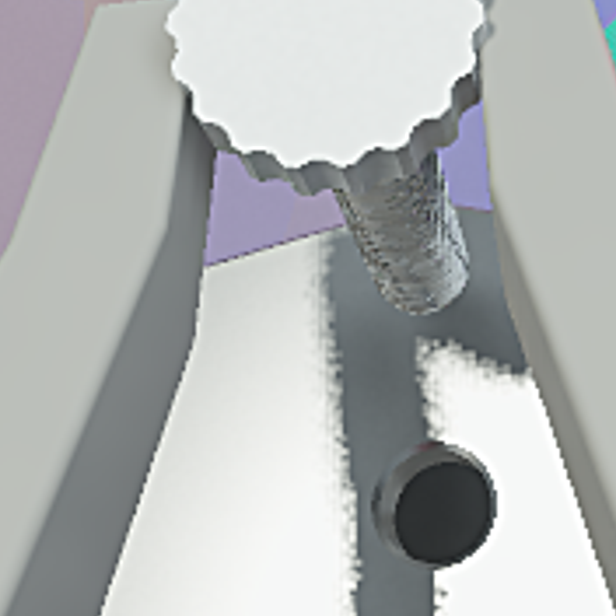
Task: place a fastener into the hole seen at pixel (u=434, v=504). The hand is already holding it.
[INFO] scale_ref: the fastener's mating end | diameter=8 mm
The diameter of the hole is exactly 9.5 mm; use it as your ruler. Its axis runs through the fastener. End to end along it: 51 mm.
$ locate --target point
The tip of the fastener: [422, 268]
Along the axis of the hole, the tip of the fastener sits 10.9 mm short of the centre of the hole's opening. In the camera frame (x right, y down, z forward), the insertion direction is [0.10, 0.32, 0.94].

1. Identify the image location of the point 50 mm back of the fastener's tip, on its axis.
[327, 24]
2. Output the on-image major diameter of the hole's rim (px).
115 px
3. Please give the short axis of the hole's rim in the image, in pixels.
110 px
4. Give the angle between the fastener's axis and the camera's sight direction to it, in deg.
18°
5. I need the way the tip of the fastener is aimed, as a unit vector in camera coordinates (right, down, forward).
[0.06, 0.38, 0.92]
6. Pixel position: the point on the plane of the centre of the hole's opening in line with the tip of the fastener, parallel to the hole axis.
[442, 299]
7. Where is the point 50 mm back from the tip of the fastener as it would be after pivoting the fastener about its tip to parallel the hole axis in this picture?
[285, 68]
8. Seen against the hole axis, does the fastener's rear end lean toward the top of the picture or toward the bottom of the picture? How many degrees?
Up, 3°
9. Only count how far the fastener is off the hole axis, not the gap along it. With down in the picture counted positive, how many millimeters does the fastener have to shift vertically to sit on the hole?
18 mm
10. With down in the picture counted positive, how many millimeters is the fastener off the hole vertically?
-18 mm
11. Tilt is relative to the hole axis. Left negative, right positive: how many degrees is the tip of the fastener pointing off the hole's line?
-3°
